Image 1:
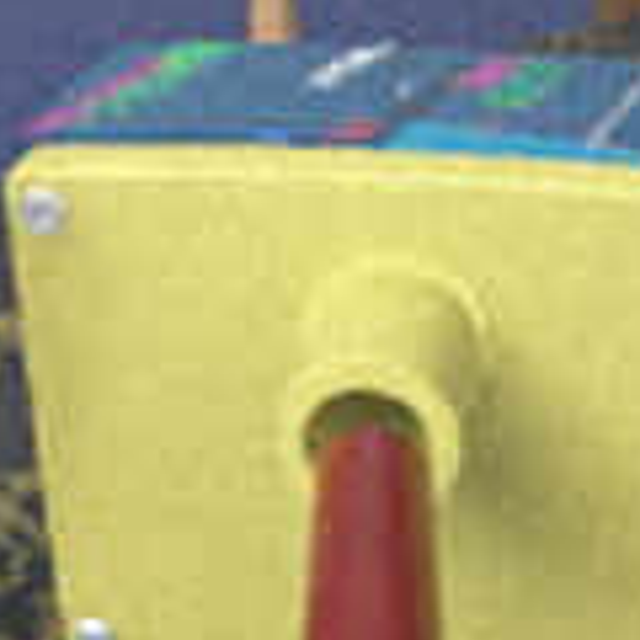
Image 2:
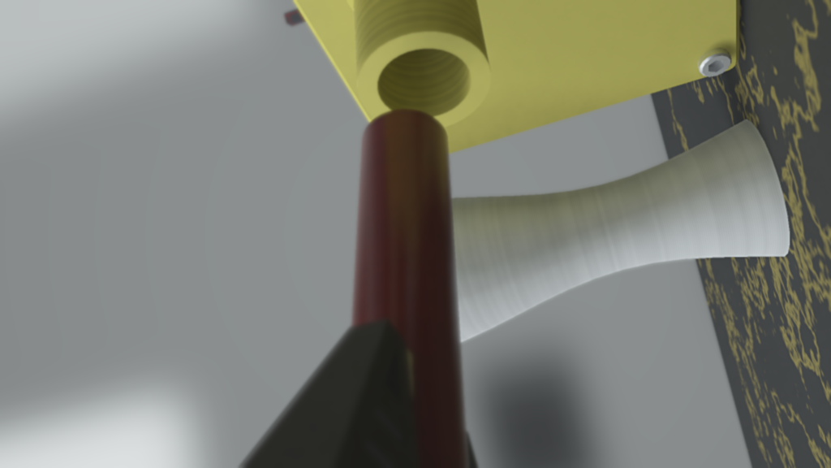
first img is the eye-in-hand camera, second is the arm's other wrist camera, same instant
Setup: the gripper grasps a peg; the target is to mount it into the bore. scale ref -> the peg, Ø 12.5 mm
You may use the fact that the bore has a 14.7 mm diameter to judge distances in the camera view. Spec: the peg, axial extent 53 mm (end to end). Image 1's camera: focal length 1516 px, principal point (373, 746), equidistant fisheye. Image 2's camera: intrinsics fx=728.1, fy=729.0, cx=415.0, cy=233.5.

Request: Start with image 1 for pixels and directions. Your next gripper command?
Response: Tilt the peg's tail end 7.3° left and 3.0° away from the camera, pivoting on its tip. Shift the peg 1.7 mm left and 3.7 mm away from the camera. Then push it straight in.
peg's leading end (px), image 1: (373, 480)
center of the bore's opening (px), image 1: (366, 446)
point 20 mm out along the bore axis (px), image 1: (338, 543)
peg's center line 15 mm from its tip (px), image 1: (373, 559)
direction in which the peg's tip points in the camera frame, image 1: [0.00, -0.64, 0.77]
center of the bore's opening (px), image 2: (424, 85)
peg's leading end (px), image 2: (404, 143)
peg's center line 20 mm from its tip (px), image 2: (405, 249)
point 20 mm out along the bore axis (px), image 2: (436, 185)
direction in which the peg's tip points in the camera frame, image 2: [-0.01, -0.75, 0.66]
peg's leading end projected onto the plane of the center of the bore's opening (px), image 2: (399, 80)
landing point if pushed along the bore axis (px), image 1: (389, 422)
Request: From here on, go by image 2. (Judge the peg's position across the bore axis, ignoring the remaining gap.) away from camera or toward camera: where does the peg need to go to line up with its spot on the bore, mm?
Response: away from camera, 1.6 mm
